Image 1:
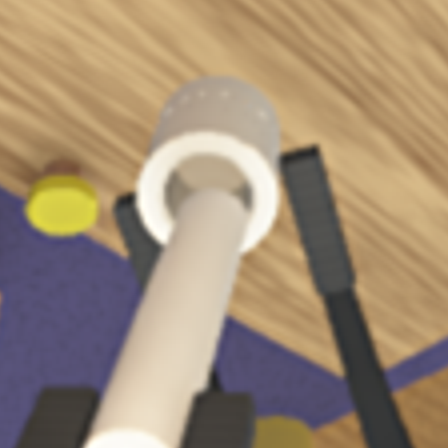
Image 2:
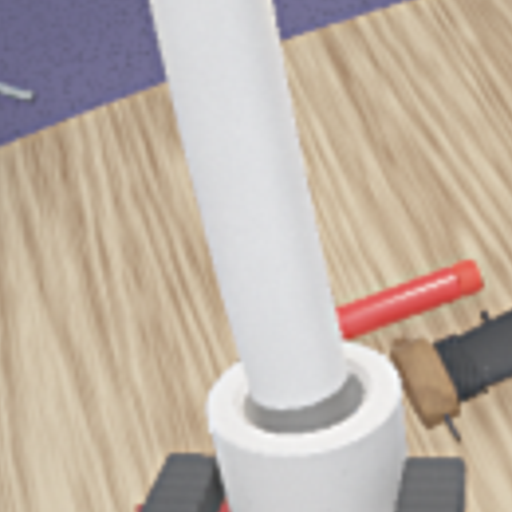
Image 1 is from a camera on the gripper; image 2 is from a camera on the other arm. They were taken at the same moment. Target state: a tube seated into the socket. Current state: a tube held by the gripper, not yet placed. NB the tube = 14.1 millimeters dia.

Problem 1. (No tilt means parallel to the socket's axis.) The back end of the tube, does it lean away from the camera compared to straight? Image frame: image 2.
Yes
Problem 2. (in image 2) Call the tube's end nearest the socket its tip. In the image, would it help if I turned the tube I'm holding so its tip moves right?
No
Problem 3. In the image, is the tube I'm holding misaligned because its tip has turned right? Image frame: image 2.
Yes
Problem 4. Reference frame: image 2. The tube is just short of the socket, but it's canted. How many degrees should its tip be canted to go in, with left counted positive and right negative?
+5°
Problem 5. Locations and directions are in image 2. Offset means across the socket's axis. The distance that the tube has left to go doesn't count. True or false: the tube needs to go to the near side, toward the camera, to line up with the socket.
False
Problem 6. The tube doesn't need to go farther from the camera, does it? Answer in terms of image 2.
Yes, it does.
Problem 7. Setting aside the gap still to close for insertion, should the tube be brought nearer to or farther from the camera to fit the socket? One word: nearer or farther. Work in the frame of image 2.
farther
